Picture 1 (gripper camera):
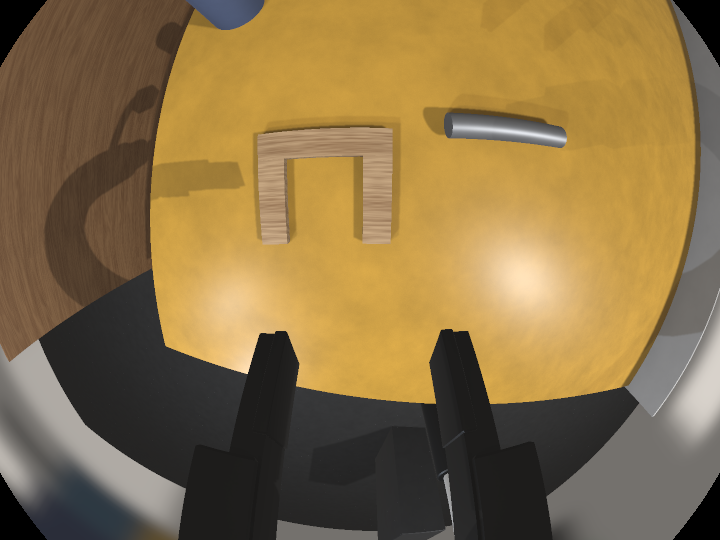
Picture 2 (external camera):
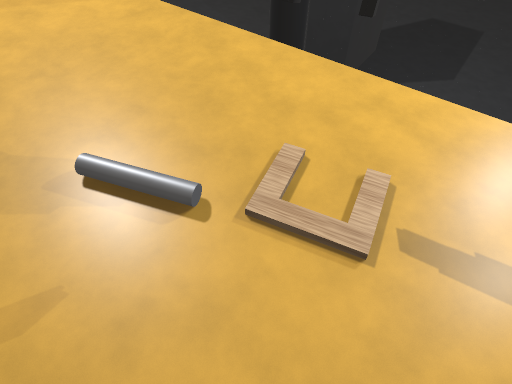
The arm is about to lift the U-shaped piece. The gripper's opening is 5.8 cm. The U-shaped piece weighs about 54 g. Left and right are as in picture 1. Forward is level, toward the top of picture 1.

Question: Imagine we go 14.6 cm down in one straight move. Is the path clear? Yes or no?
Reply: Yes
